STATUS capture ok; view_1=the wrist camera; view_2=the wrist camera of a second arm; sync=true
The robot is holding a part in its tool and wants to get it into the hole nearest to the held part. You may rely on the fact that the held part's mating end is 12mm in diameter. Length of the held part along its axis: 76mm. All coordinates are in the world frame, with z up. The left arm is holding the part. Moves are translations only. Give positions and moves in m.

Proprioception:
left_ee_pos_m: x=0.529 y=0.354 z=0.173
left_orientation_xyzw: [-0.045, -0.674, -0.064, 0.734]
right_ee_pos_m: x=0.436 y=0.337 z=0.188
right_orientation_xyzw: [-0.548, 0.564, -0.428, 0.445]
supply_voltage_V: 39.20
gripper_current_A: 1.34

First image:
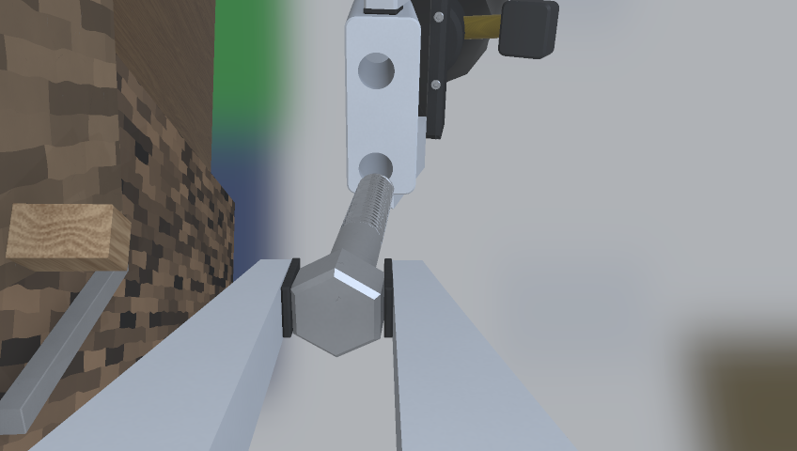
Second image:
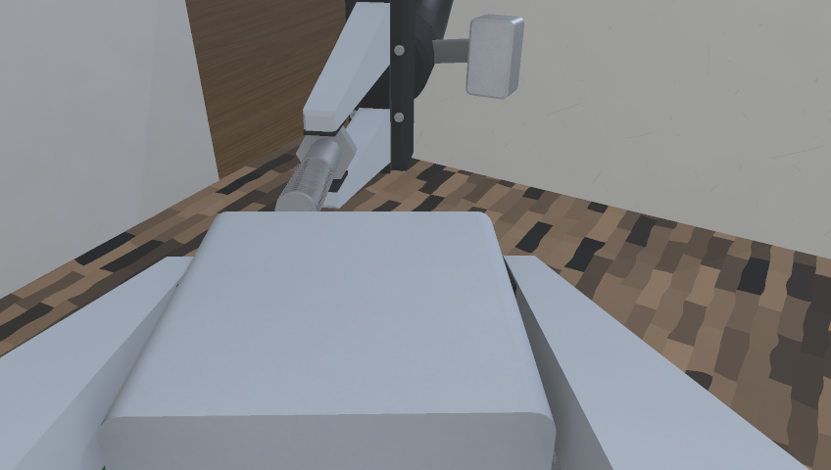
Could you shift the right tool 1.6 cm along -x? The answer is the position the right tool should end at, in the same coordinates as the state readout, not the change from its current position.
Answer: x=0.420 y=0.337 z=0.188
